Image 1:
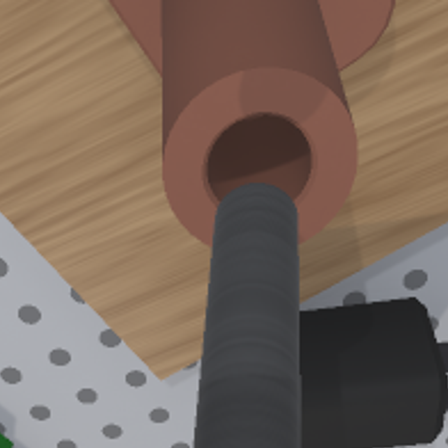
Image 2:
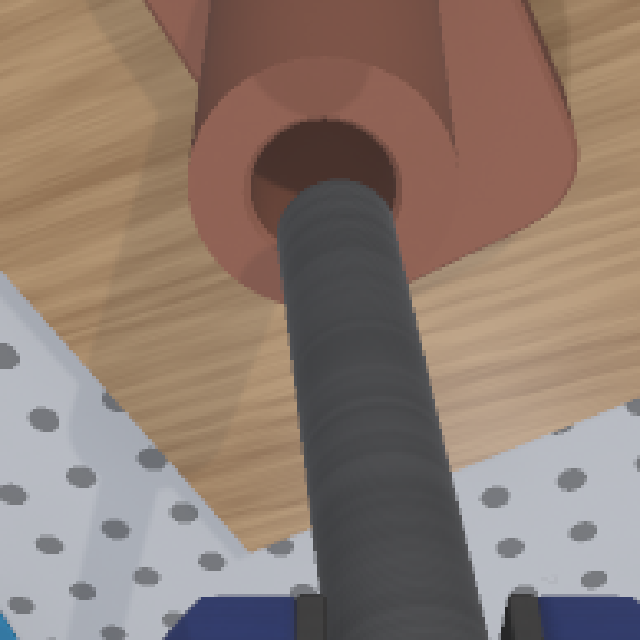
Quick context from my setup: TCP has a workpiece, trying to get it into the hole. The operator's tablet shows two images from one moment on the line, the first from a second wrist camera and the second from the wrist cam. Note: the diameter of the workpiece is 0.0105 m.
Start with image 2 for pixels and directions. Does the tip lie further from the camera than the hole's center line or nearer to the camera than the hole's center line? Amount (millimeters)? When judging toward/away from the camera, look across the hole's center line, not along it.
1.6 mm nearer
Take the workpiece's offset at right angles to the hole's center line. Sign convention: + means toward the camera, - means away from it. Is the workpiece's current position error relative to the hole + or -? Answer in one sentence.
The error is +.
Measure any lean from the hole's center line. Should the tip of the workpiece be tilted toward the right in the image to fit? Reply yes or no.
yes
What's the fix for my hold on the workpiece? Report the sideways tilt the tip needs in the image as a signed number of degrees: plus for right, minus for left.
5°
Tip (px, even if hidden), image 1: [256, 216]
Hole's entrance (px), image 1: [259, 170]
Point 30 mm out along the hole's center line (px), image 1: [279, 314]
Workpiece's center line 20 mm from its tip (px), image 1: [252, 318]
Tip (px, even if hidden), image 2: [334, 228]
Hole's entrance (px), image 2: [323, 194]
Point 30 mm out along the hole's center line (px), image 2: [322, 403]
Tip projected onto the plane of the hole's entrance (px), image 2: [334, 178]
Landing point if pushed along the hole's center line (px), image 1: [252, 182]
